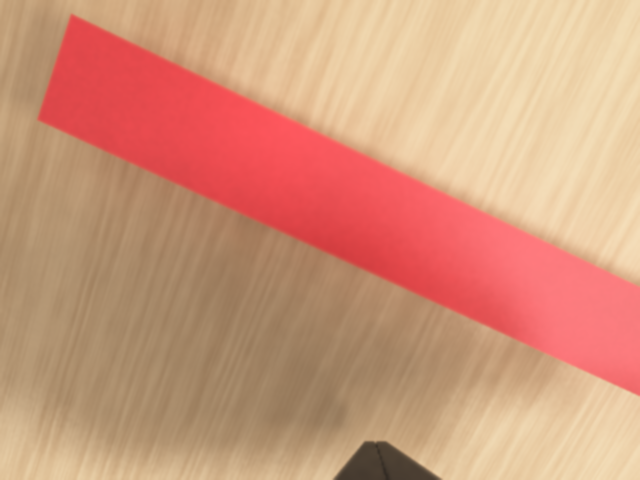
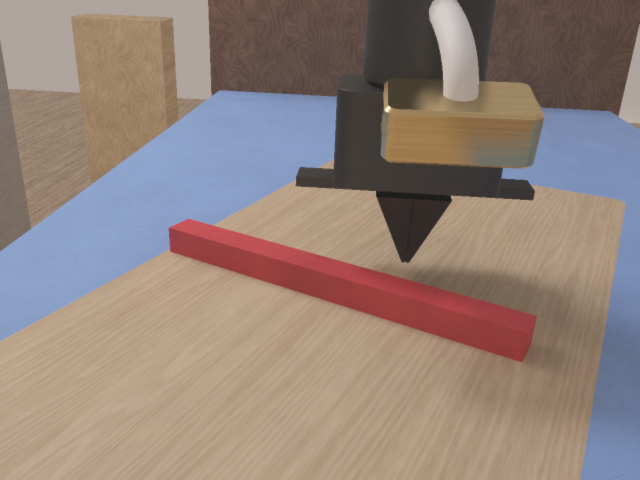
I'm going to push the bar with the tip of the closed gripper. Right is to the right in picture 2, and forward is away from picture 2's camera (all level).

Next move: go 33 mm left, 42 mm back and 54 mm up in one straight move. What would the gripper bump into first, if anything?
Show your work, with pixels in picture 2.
Path of the gripper's tip: (405, 260) to (356, 194)
Height above the table: 7 mm to 61 mm
Nothing is in the way.
Answer: Nothing
